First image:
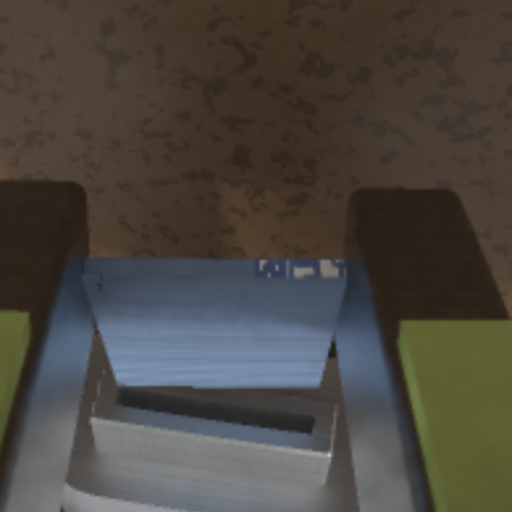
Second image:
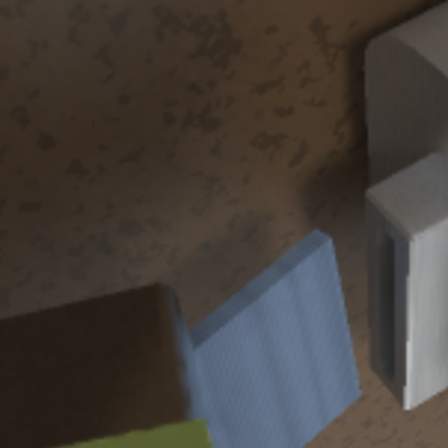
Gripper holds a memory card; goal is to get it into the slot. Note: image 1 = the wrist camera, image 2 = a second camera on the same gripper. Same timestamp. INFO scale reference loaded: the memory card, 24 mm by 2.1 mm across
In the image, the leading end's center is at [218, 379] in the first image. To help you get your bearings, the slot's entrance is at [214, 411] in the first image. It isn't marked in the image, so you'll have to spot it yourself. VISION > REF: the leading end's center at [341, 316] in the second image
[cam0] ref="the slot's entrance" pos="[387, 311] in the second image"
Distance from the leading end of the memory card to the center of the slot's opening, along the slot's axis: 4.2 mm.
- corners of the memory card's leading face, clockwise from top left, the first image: [118, 369], [318, 371], [318, 388], [118, 385]
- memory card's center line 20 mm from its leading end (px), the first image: [216, 317]
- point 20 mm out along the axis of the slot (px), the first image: [216, 319]
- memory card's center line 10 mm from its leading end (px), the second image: [271, 377]
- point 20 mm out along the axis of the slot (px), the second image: [217, 407]
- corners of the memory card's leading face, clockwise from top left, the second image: [316, 227], [332, 236], [362, 394], [348, 384]
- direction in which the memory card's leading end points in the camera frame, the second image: [0.78, -0.56, 0.28]
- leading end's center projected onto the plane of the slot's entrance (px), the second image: [375, 297]
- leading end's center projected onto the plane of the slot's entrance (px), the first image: [217, 396]

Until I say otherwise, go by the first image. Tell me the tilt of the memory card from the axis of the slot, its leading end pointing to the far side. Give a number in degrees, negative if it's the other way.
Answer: 13

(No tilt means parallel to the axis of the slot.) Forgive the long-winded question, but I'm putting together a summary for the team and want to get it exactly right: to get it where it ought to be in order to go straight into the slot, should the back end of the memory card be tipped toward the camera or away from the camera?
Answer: Away

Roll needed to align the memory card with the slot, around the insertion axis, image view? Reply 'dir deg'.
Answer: cw 8

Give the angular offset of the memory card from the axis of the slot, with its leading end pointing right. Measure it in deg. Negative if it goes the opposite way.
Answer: 1

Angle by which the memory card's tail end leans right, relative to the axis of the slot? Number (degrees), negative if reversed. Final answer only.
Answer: -1

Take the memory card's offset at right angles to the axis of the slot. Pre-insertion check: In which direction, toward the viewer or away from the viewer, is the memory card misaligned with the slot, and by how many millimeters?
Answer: Away from the viewer, 2.1 mm

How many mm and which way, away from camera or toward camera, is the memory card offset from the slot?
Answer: 2.1 mm away from the camera.
